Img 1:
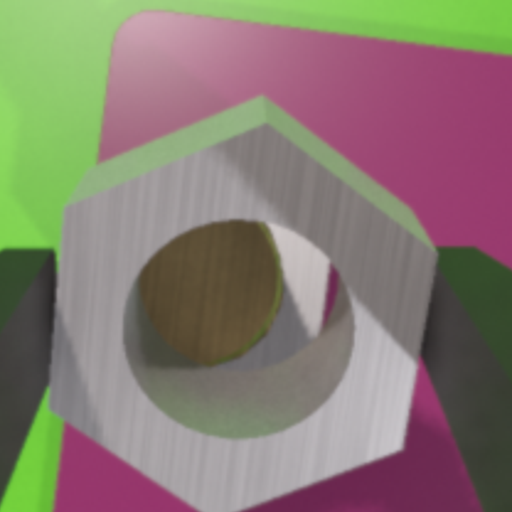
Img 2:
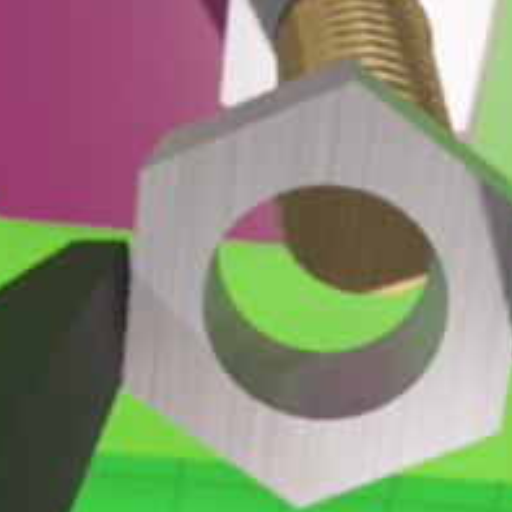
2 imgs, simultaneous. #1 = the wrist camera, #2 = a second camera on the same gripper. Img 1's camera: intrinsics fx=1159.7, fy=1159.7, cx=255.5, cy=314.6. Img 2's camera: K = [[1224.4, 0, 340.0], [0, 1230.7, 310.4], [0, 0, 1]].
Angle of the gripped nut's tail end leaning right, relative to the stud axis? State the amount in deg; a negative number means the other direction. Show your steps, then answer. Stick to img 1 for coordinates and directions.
Leading end at (238, 277)
10 mm back along its center line: (238, 307)
If it were straight, that would be at (235, 275)
The difference has a component of 3.0 px right
At about 10.77 px/mm, that's 3.0 / 10.77 = 0.3 mm
Its tail end leans asin(0.3 / 10) = 2° that way, so its leading end points left
So: 2

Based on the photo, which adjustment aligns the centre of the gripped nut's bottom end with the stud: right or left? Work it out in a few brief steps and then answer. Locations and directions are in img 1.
Leading end at (238, 277), stud at (192, 278)
Gap along the axis ≈ 5.5 mm
Pushed straight on, it lands at (240, 278)
Its miss has a component of 48.3 px right
Scale that way ≈ 9.43 px/mm
Offset = 48.3 / 9.43 = 5.1 mm
So: Left

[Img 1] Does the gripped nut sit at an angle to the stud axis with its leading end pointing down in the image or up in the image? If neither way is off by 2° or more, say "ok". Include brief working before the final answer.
Leading end at (238, 277)
10 mm back along its center line: (238, 307)
If it were straight, that would be at (235, 275)
The difference has a component of 32.4 px down in the image
At about 10.77 px/mm, that's 32.4 / 10.77 = 3.0 mm
Its tail end leans asin(3.0 / 10) = 17° that way, so its leading end points up in the image
So: Up

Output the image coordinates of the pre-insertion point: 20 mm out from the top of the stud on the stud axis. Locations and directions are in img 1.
(176, 274)

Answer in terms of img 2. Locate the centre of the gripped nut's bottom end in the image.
(325, 250)

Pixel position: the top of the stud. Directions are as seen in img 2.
(375, 219)

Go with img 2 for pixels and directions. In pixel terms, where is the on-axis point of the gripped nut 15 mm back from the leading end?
(325, 298)

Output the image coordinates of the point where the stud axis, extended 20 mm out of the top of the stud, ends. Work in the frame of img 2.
(389, 342)

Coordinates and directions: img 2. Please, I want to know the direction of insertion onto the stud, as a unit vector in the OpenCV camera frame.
[-0.04, -0.59, 0.81]

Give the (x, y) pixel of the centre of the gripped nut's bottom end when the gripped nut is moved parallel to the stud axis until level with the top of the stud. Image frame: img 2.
(323, 220)

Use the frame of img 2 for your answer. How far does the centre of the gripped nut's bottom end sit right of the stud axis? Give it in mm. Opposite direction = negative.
-5.1

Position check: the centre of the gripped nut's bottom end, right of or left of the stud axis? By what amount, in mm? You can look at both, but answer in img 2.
Left, 5.1 mm
